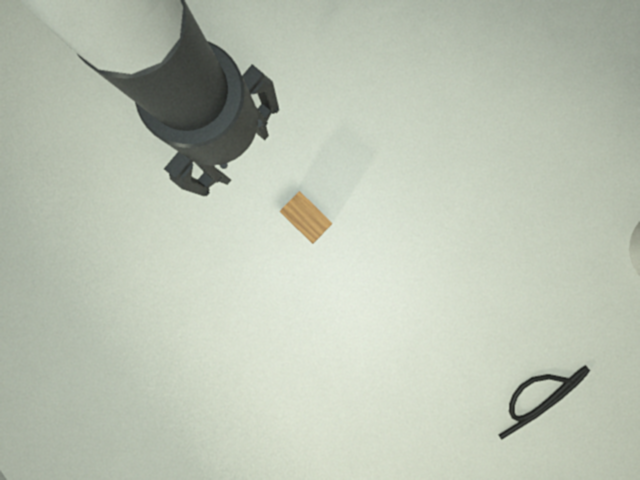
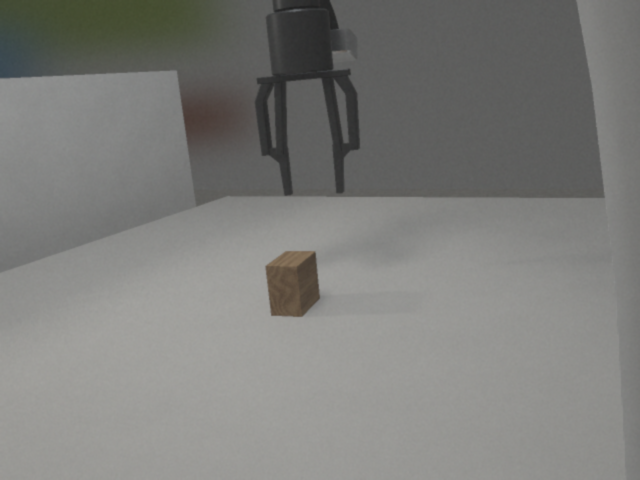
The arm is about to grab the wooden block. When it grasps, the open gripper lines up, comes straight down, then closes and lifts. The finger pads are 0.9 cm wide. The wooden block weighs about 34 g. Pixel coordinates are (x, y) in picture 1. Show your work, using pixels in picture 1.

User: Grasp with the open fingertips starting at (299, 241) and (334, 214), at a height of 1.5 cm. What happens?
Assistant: Way in: clear.
The fingers overlap it by 3.0 cm from their tips.
Width at the pads: 2.9 cm
Once gripped, the pads press on it head-on.
Weight: about 34 g
Center of mass: (306, 218), 1.4 cm horizontally from the middle of where it's gripped
The pads can hold that.
Answer: It's held firmly, and lifts cleanly.
